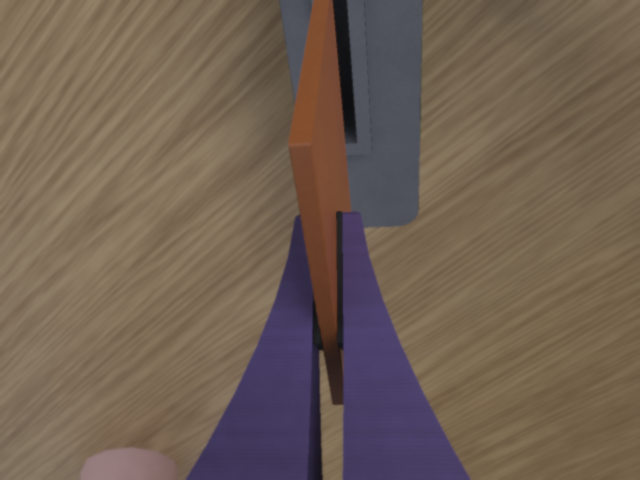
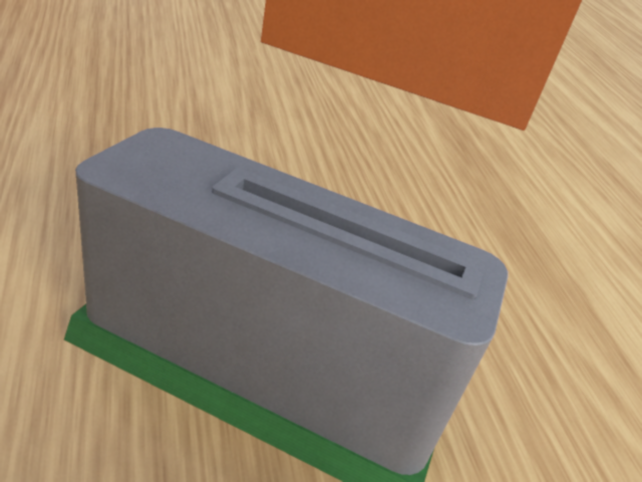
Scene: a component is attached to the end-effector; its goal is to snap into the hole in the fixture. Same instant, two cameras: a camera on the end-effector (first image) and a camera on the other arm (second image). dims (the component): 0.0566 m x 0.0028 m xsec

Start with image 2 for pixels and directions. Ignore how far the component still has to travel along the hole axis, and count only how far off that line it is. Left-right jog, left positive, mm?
0.6 mm
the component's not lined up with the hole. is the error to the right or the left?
to the right
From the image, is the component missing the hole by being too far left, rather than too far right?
No
